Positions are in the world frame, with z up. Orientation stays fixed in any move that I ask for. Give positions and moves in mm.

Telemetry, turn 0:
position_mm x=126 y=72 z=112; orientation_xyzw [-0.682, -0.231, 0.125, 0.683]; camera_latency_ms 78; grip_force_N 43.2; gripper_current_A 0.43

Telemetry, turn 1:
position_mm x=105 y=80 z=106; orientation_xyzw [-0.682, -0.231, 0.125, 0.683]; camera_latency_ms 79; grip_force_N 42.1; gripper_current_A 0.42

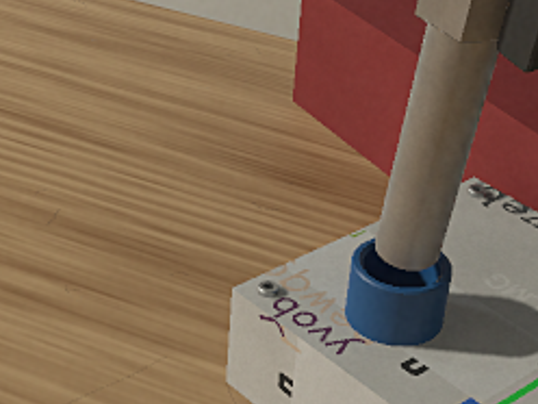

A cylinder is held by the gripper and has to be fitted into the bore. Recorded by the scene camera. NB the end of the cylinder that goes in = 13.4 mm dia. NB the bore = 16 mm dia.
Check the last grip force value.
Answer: 42.1 N

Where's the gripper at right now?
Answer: x=105 y=80 z=106
